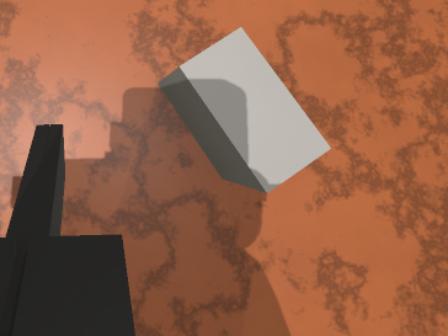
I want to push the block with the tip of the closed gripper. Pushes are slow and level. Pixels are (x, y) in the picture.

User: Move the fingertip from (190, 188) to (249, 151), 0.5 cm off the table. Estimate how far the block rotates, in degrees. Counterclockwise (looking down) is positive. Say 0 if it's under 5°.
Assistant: 33
